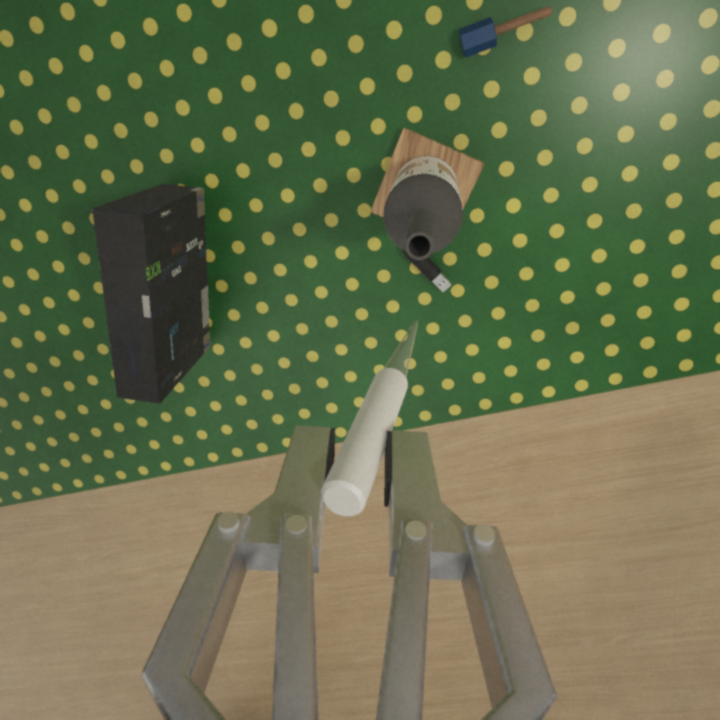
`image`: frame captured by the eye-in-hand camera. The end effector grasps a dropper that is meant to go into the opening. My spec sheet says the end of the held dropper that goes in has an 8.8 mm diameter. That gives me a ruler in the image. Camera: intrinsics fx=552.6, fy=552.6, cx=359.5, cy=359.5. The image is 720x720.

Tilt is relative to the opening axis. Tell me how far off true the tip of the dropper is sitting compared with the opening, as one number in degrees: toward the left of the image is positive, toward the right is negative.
-7.7°

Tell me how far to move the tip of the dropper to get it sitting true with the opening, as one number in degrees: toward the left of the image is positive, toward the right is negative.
7.7°

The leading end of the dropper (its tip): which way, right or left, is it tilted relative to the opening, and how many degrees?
Right, 7.7°

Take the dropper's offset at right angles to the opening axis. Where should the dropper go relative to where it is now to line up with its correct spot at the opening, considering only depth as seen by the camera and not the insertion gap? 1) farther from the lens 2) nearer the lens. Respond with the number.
2

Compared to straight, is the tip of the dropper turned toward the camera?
Yes
